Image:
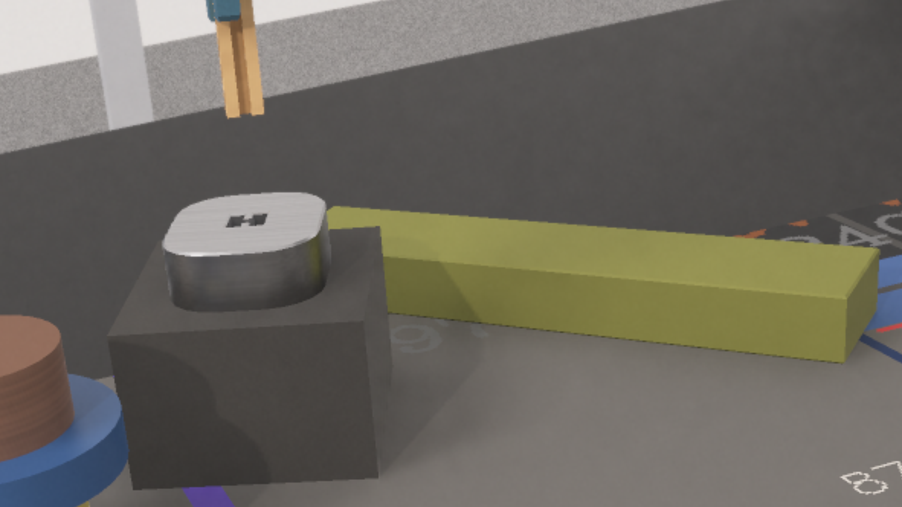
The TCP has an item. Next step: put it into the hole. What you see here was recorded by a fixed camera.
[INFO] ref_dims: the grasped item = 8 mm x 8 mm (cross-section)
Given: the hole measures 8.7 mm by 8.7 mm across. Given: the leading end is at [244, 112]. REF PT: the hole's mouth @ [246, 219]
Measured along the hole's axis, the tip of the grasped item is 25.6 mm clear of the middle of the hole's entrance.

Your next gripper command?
Swing the item's top 4° closer to the camera, pivoting on its leading end. Turn it 12° clockwise, as seen from its top. Shift the item 2.6 mm left and 4.1 mm farther from the camera. Then slide it straight in.
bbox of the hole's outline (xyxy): [225, 212, 267, 227]
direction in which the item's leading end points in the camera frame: [0.09, 0.93, 0.36]
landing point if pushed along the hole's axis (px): [258, 223]
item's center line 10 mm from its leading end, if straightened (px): [239, 67]
